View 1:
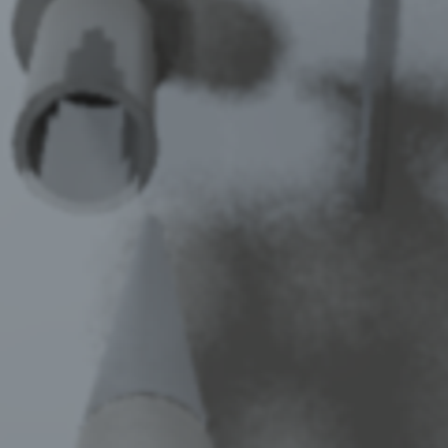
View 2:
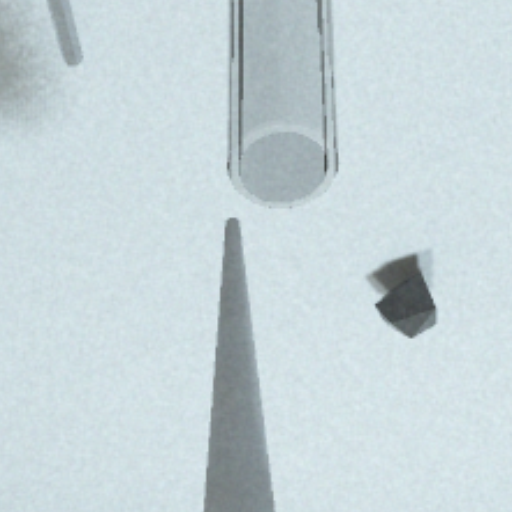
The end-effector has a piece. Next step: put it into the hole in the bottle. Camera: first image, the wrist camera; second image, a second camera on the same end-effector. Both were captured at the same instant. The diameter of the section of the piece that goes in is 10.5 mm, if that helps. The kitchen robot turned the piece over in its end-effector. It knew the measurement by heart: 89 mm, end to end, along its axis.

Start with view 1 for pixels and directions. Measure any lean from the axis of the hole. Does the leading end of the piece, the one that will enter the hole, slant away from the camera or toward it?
away
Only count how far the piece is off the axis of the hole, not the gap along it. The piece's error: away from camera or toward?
Away from the camera.
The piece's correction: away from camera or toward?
Toward the camera.
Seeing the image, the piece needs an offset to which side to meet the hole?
The left
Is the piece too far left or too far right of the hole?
right
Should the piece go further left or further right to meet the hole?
left
